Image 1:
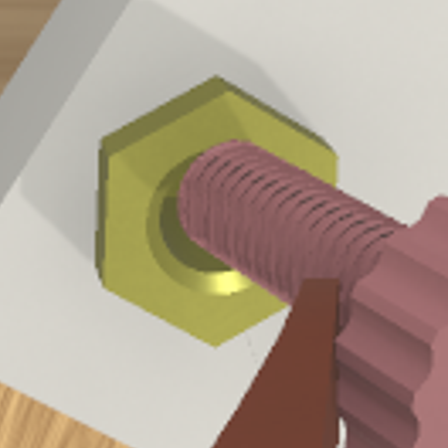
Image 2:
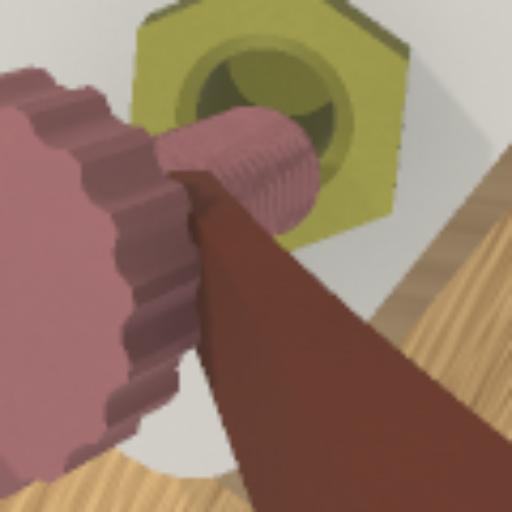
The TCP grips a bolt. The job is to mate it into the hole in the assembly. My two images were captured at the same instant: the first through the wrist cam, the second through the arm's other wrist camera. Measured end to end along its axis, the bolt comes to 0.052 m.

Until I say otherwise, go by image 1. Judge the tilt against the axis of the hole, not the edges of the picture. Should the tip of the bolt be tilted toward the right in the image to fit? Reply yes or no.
yes
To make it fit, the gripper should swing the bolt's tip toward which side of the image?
Right
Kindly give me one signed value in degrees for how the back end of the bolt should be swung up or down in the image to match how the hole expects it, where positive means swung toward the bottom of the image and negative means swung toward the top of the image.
-3°
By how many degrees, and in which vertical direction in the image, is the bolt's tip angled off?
3° up
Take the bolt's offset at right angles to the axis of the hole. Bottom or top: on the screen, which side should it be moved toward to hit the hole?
bottom
